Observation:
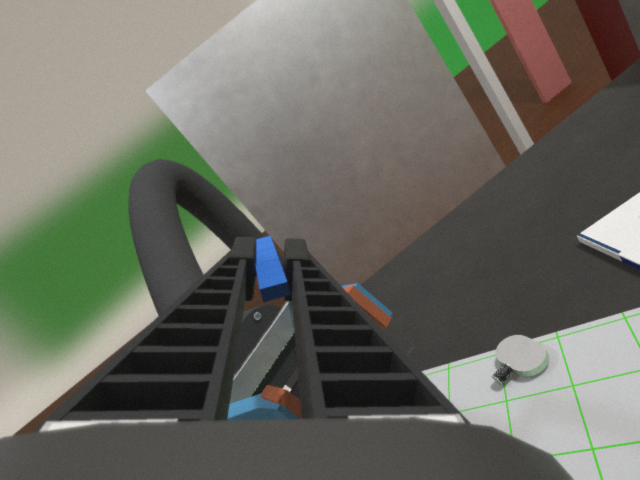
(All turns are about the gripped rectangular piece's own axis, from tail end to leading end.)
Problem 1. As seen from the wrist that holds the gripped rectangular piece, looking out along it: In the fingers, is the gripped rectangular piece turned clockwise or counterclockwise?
Counterclockwise
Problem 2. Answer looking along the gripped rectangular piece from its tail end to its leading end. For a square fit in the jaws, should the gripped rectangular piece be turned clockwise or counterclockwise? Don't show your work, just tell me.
Clockwise
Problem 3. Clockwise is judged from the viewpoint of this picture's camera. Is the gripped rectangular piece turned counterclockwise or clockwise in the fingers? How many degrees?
16 degrees counterclockwise
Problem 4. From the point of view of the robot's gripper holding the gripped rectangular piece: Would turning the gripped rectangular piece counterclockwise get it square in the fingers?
No
